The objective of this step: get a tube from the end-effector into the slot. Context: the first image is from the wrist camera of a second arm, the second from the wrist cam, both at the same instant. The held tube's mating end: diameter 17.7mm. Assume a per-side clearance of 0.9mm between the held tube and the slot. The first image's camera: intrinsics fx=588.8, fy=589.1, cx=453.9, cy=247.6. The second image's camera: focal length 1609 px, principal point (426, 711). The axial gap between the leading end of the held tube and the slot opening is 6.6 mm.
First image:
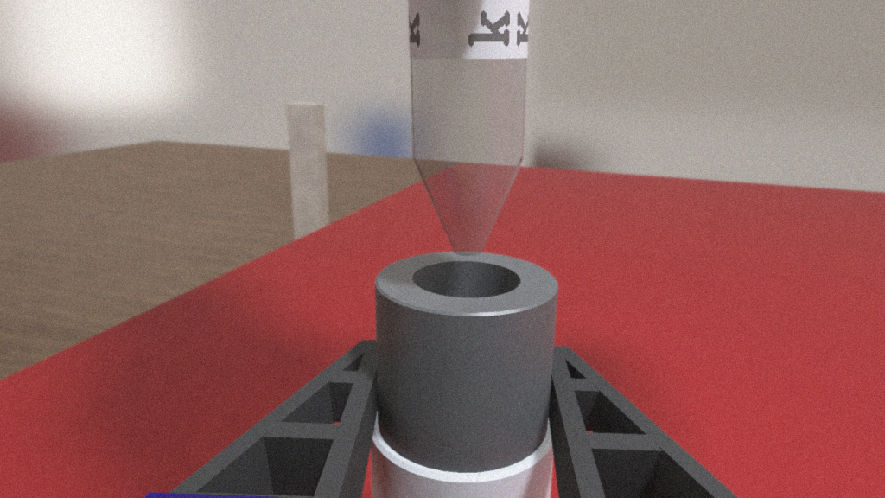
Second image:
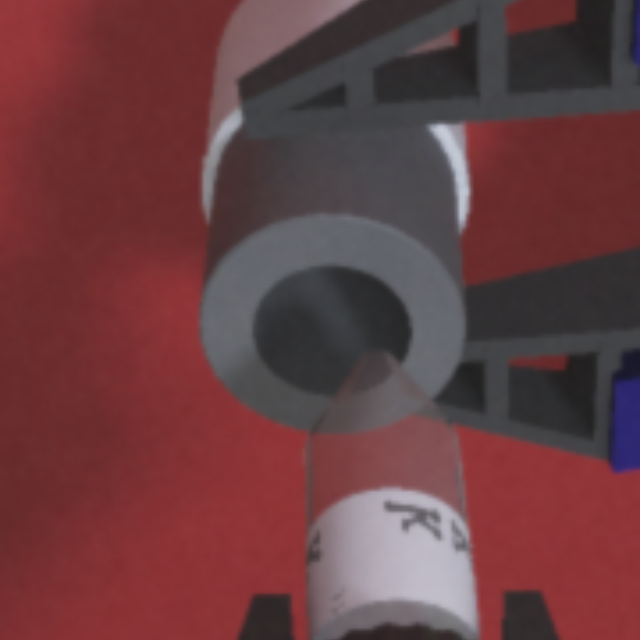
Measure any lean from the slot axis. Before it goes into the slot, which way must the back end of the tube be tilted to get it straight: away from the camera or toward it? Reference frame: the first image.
The back end must be tilted 2° away from the camera.
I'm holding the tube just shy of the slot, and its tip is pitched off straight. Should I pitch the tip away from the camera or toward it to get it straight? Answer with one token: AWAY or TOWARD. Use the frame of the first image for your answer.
TOWARD
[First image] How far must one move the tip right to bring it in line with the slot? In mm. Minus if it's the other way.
-0.1
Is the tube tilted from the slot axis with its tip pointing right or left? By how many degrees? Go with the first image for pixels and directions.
1° right
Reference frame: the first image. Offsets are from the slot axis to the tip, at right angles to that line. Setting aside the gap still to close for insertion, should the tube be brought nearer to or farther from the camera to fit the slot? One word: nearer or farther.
farther
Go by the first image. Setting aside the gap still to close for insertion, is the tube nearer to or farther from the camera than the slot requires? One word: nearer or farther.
nearer
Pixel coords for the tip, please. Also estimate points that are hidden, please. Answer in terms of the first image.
(467, 251)
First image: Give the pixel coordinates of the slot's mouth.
(466, 277)
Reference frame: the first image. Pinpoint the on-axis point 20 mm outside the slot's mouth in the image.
(469, 167)
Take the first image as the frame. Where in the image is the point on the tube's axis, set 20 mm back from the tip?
(468, 131)
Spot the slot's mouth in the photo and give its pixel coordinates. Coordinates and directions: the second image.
(332, 333)
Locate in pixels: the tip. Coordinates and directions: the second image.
(377, 364)
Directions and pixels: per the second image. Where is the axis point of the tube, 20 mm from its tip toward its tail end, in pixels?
(383, 478)
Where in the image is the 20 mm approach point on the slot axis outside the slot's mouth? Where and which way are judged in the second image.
(329, 440)
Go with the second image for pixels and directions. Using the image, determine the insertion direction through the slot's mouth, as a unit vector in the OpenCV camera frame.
[-0.02, -0.77, 0.64]
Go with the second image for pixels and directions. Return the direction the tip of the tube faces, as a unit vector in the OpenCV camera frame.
[-0.06, -0.78, 0.63]
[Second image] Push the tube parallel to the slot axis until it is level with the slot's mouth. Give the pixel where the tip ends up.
(376, 330)
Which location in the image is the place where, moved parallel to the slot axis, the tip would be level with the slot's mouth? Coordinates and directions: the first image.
(466, 288)
